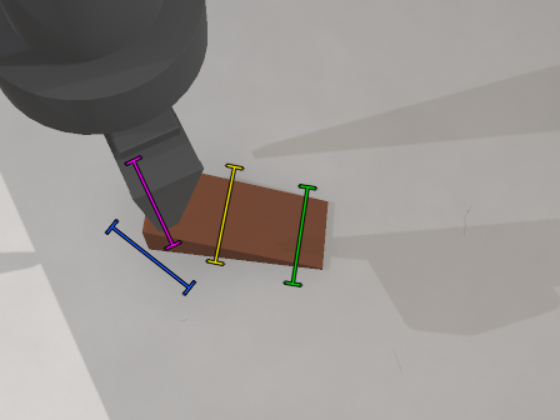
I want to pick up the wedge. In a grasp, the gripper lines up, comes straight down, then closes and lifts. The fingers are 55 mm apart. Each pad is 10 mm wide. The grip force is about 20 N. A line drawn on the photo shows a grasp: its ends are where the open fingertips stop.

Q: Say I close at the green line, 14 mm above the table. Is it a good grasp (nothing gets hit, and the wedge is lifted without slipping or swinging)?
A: No
